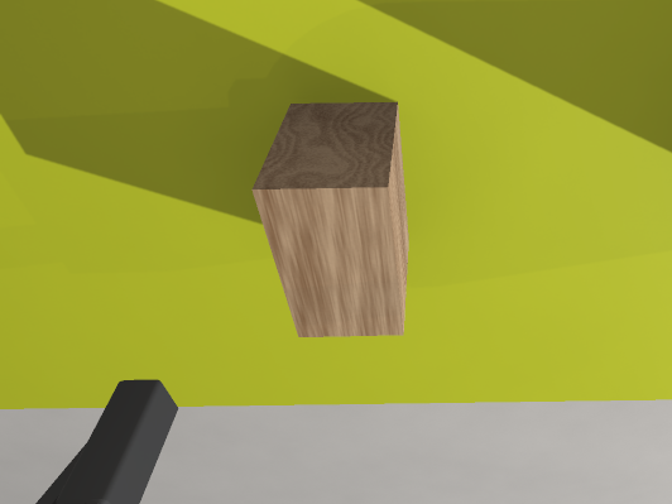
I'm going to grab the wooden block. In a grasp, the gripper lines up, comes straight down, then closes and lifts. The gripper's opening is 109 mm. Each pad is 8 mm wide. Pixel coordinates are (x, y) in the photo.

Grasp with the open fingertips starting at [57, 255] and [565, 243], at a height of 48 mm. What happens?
The fingers miss it, and close on air.
